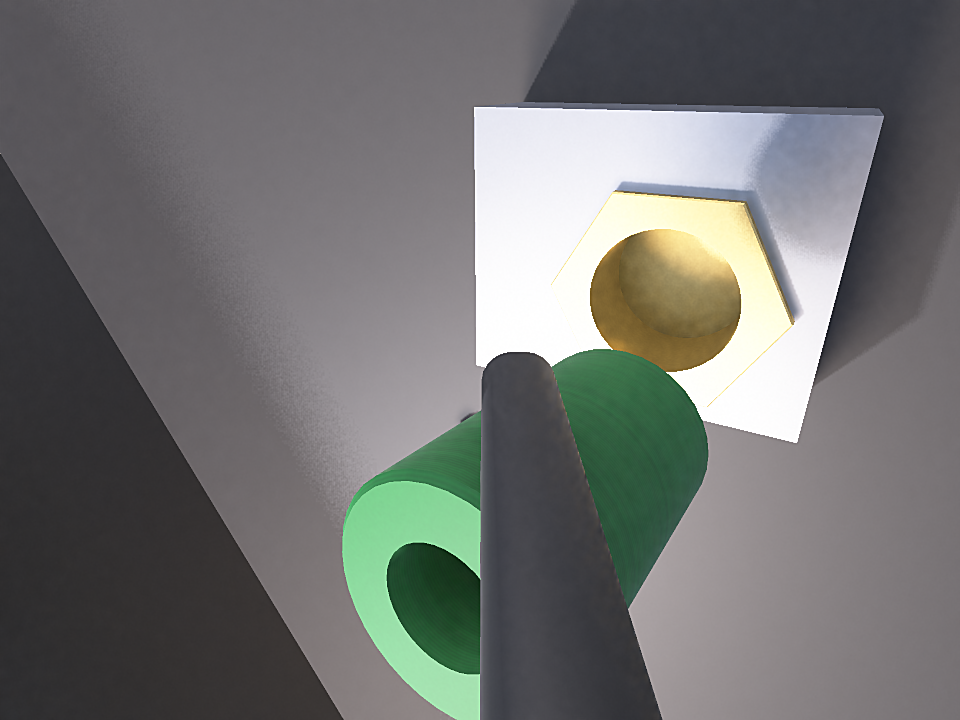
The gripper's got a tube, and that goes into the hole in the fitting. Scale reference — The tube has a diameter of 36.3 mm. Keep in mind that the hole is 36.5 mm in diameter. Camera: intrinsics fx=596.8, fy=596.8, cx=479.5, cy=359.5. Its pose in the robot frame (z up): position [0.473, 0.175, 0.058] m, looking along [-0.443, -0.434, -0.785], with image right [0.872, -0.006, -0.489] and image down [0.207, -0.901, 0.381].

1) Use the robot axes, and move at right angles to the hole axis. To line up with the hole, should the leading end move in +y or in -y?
+y

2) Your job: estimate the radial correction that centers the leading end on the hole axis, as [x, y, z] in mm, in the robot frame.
[-2.9, 13.4, 0.0]

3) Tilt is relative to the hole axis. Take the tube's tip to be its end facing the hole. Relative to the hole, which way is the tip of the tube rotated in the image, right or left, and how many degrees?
Right, 4 degrees

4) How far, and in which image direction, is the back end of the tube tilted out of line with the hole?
4° to the left

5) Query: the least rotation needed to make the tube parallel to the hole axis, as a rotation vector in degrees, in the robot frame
[5, 4, 0]

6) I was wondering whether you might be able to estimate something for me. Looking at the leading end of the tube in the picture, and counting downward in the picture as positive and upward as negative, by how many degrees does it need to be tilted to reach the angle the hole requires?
-5°

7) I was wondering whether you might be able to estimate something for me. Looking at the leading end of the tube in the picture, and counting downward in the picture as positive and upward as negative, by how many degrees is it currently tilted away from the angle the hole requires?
+5°

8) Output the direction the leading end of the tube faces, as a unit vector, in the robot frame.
[0.08, -0.10, -0.99]

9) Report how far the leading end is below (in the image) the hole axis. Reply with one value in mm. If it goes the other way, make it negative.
13.4

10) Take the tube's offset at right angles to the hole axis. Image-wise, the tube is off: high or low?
Low

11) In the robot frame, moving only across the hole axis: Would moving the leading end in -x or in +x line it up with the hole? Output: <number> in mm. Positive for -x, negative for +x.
2.9
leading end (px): (611, 438)
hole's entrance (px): (660, 303)
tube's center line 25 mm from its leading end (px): (553, 496)
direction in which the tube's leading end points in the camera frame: [0.55, -0.28, 0.79]
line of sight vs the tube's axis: 32°
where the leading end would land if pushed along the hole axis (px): (665, 355)
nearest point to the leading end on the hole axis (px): (603, 373)
